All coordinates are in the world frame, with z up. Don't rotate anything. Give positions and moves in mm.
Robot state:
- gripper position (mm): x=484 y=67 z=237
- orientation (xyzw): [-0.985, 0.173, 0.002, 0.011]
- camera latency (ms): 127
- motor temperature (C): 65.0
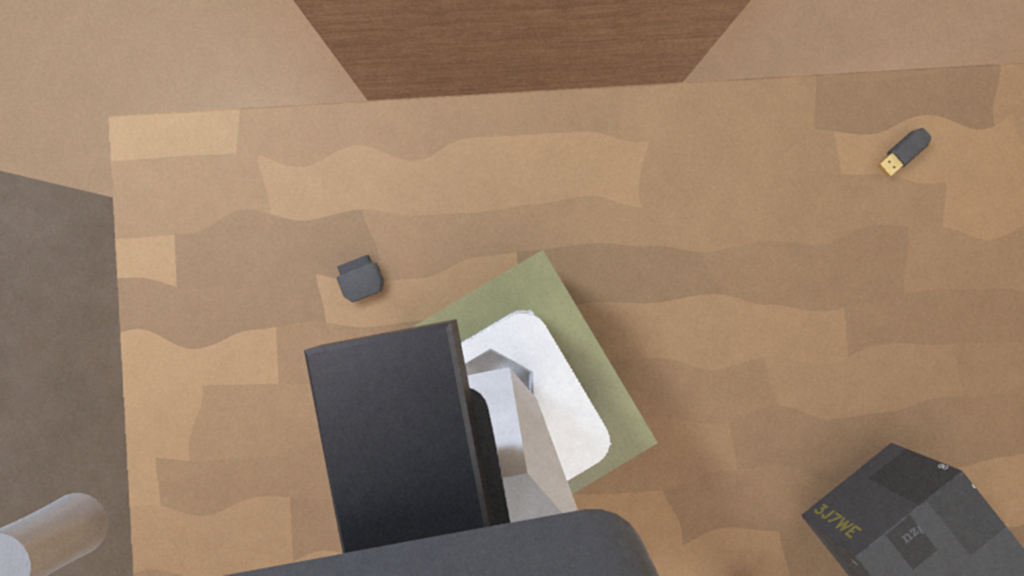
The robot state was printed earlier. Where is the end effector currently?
x=484 y=67 z=237

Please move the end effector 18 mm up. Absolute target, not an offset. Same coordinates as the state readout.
x=484 y=67 z=255
